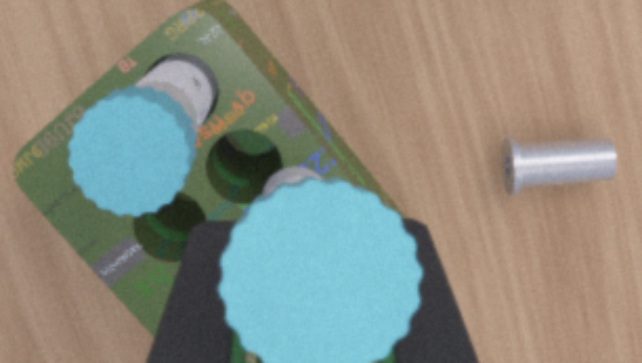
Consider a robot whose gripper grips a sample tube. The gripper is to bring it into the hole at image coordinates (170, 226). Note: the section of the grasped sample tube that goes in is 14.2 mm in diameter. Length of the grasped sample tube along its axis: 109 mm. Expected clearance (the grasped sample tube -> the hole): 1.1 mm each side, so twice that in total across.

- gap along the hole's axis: 3.6 mm
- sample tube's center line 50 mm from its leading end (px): [302, 221]
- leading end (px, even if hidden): [295, 200]
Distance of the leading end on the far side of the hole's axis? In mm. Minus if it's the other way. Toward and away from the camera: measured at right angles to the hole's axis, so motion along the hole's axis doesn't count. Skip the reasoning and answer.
-13.0
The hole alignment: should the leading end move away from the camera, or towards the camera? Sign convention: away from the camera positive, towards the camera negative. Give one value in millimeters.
13.0
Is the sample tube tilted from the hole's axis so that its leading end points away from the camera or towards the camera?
away
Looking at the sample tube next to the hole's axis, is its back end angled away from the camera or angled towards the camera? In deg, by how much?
towards, 11.9°
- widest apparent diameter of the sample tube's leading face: 61 px
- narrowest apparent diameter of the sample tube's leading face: 60 px
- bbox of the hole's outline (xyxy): [133, 190, 207, 262]
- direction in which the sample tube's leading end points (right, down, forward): [0.07, -0.05, 1.00]
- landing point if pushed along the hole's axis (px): [295, 195]
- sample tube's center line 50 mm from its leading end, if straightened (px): [296, 288]
